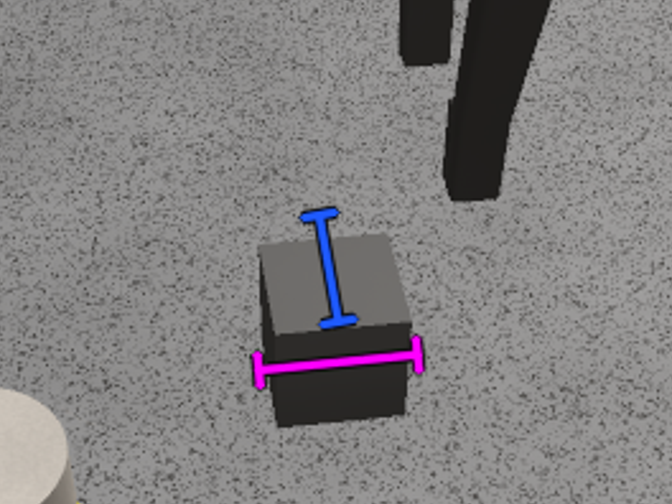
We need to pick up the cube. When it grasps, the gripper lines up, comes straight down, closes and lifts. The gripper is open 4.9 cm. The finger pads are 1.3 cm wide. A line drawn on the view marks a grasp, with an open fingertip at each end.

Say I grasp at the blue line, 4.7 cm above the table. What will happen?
The fingers miss it, and close on air.
